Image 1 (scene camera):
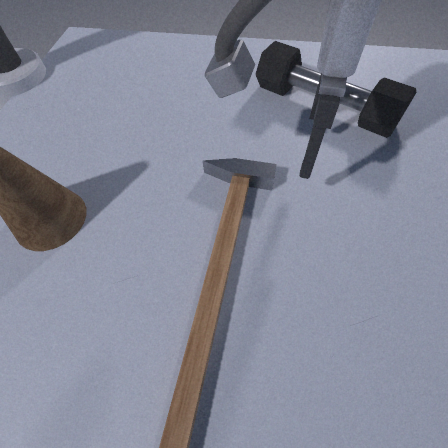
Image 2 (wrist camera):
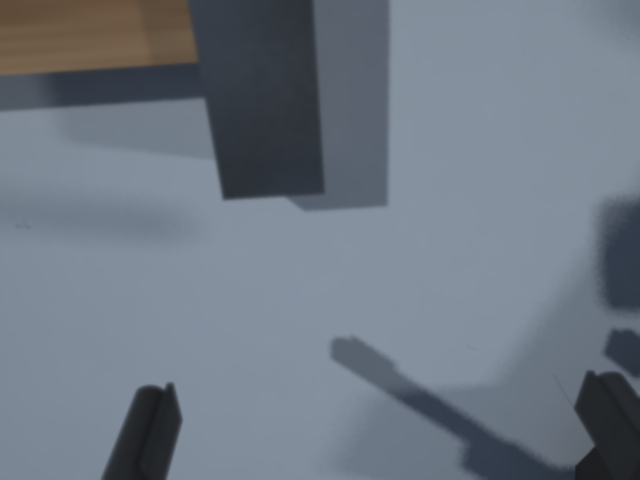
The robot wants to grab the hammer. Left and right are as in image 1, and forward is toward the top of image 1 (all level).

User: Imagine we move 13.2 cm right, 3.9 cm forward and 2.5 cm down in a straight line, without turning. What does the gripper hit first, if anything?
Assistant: The dumbbell
